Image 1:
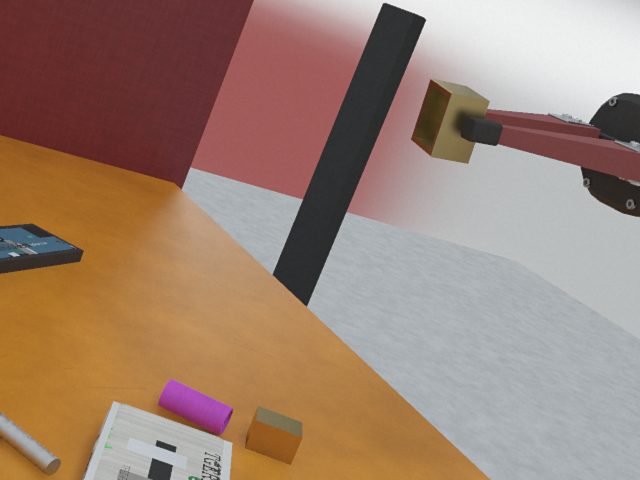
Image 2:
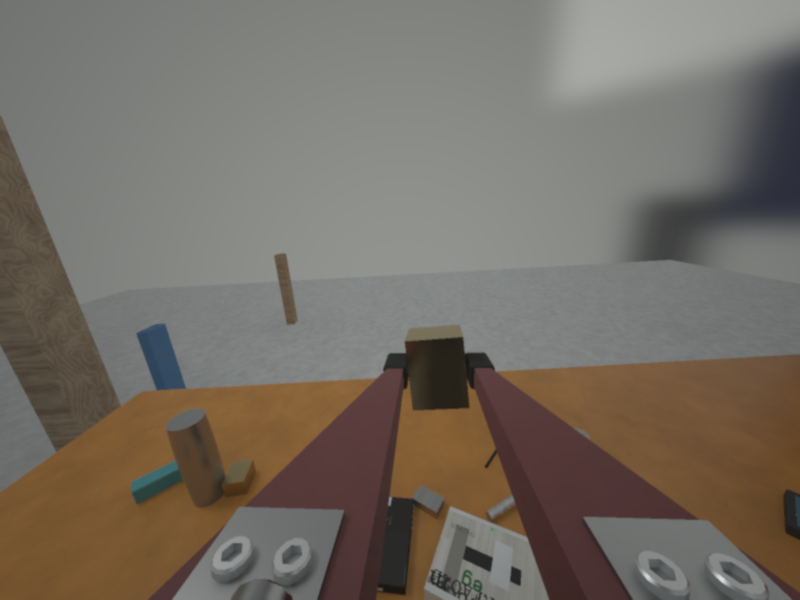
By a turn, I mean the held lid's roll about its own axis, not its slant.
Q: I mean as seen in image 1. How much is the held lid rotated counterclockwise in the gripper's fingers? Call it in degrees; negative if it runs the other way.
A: -5

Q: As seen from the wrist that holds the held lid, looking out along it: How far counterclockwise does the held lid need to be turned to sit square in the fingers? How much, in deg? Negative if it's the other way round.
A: -5

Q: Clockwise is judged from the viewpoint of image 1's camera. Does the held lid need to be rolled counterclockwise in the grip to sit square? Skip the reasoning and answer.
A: Yes

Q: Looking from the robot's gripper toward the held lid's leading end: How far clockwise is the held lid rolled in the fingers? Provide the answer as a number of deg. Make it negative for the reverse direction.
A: -5
